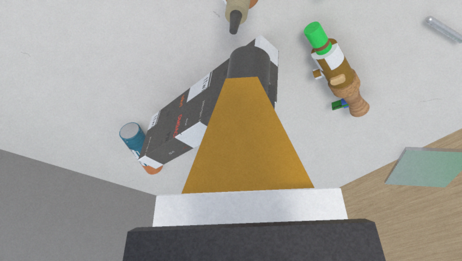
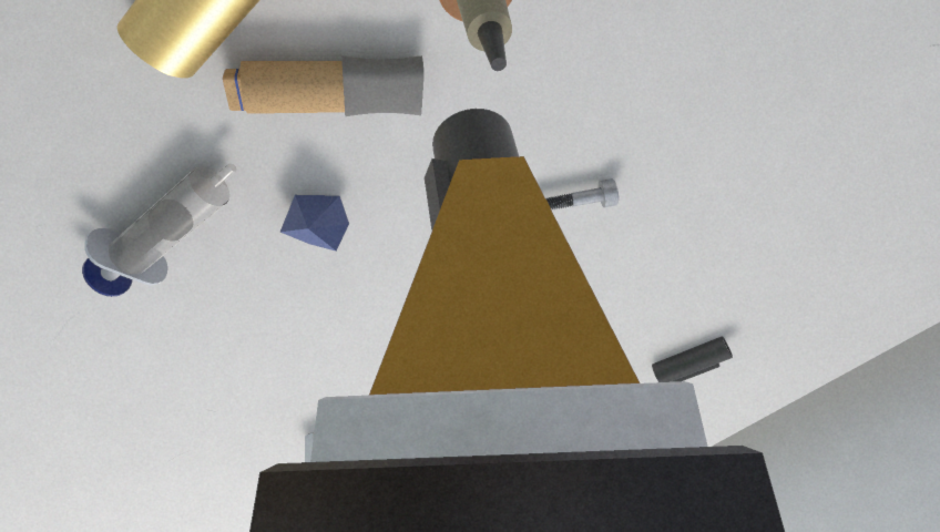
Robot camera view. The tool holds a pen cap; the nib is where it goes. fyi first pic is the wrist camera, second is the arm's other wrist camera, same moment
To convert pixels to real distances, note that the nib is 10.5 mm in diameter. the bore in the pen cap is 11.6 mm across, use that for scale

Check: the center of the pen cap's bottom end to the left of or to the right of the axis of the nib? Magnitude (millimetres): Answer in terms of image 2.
left, 8.3 mm

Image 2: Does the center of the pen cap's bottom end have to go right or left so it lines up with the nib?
right

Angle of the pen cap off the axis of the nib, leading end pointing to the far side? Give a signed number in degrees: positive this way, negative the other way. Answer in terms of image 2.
4

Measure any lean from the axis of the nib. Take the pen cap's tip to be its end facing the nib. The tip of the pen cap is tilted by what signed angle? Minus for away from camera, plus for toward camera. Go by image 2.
-4°
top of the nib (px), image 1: [233, 31]
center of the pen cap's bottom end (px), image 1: [249, 60]
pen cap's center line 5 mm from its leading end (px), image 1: [248, 70]
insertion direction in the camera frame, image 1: [0.11, -0.81, 0.58]
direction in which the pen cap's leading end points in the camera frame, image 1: [0.11, -0.85, 0.52]
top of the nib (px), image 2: [498, 64]
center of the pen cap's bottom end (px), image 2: [472, 140]
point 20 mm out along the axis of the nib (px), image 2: [517, 133]
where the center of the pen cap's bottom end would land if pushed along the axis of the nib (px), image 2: [458, 76]
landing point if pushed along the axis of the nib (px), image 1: [253, 28]

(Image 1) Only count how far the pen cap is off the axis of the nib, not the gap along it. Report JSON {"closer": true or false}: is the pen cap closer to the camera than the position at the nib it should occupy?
{"closer": true}

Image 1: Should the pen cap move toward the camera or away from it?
away
